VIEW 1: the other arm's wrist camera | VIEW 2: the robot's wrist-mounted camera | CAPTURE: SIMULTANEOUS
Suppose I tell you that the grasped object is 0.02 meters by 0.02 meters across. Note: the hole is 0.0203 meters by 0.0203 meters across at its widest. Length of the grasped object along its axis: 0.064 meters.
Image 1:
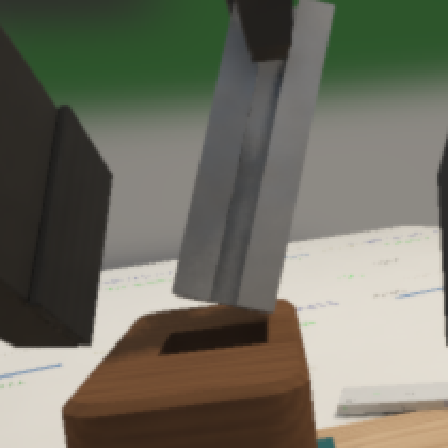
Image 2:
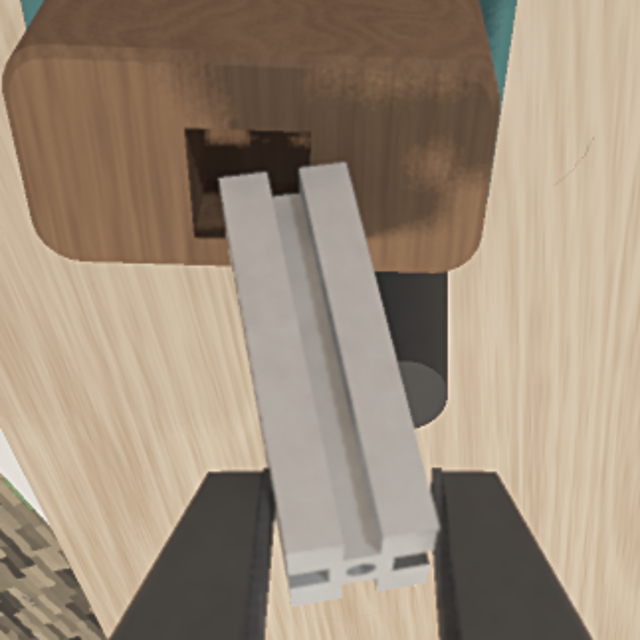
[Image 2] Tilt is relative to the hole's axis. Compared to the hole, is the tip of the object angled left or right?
Left.
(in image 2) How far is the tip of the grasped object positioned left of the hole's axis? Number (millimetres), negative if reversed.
-6
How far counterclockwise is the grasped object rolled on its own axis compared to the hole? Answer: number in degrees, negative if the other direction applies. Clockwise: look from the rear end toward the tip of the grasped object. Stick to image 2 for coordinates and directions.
+2
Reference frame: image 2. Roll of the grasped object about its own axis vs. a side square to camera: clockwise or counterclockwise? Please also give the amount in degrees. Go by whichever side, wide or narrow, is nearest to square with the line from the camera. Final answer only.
Clockwise, 6°
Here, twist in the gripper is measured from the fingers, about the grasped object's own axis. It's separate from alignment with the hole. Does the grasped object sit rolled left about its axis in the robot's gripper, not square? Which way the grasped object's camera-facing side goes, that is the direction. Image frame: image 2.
No
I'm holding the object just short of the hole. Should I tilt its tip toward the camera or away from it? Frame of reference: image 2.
Away from the camera.
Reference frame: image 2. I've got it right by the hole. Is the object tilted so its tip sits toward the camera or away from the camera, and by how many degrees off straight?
Tip toward the camera, 16°
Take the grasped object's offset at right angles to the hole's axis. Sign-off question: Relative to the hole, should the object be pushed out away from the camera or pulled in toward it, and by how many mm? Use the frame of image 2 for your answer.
In toward the camera, 1 mm
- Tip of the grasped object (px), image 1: (223, 304)
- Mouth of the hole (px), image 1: (216, 337)
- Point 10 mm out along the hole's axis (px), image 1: (210, 287)
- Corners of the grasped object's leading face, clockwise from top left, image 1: (171, 293), (274, 312), (269, 314), (177, 297)
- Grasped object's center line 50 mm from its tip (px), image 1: (271, 74)
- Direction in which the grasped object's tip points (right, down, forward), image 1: [-0.18, 0.97, -0.14]
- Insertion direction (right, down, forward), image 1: [0.10, 0.99, 0.10]
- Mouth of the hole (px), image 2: (249, 187)
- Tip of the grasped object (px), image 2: (285, 214)
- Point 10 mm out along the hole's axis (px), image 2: (245, 219)
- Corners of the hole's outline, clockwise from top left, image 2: (183, 127), (310, 132), (310, 242), (194, 238)
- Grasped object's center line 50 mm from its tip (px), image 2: (341, 480)
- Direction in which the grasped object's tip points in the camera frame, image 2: [-0.20, -0.88, 0.44]
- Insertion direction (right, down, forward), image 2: [0.00, -0.71, 0.70]
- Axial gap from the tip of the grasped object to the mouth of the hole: 5 mm
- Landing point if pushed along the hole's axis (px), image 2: (286, 197)
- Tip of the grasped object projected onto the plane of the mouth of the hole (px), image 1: (226, 330)
